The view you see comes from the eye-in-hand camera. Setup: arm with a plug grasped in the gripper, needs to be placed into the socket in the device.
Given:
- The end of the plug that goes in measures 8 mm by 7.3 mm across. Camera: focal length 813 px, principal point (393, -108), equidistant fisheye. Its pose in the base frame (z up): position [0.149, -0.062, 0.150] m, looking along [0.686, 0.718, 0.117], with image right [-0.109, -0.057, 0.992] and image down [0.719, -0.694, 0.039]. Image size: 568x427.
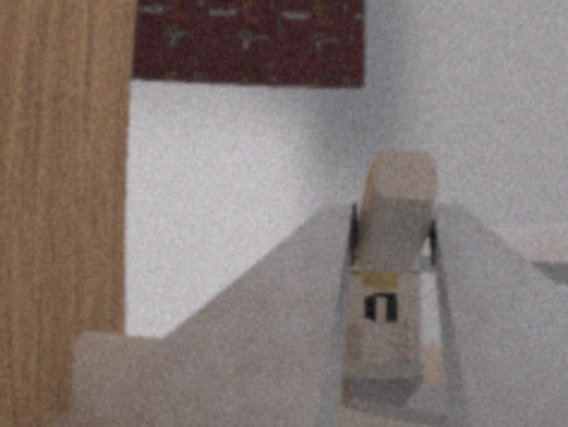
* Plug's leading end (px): (378, 274)
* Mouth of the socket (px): (380, 307)
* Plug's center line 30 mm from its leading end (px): (398, 200)
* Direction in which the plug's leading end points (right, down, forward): [-0.14, 0.83, 0.55]
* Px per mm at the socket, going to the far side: 3.7
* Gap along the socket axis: 11.2 mm
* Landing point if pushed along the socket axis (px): (379, 297)

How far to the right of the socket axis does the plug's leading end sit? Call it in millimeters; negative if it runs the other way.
-0.3

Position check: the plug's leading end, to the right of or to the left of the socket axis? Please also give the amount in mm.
Left, 0.3 mm

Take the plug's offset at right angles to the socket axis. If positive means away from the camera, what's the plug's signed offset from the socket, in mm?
+2.7 mm

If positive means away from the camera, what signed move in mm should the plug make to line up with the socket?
-2.7 mm

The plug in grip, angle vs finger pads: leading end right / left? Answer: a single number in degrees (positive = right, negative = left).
-8

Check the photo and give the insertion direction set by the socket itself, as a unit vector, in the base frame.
[0.98, -0.18, 0.10]

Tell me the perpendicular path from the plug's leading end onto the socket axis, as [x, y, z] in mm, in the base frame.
[-0.5, -2.7, 0.2]

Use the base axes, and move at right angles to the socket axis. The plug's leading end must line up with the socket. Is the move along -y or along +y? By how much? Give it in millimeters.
-y, 2.7 mm

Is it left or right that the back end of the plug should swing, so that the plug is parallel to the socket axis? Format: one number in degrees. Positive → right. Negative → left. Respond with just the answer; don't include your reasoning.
-8

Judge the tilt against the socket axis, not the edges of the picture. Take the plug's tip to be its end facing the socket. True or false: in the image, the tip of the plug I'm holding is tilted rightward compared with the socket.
False
